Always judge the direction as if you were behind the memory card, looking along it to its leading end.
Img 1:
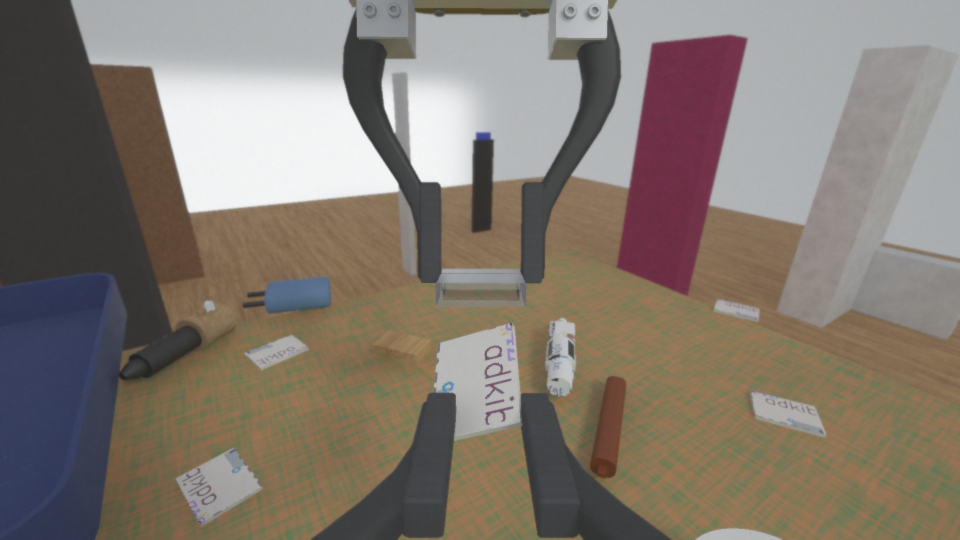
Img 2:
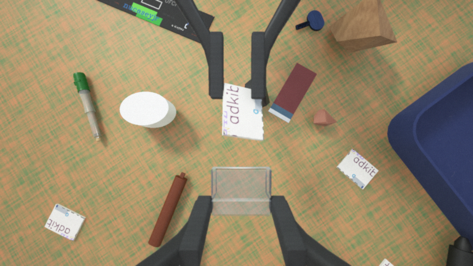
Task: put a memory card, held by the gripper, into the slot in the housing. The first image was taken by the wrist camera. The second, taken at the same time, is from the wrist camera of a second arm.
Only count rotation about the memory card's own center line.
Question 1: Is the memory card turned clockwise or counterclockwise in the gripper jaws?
Counterclockwise
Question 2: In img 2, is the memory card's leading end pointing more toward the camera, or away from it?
Toward
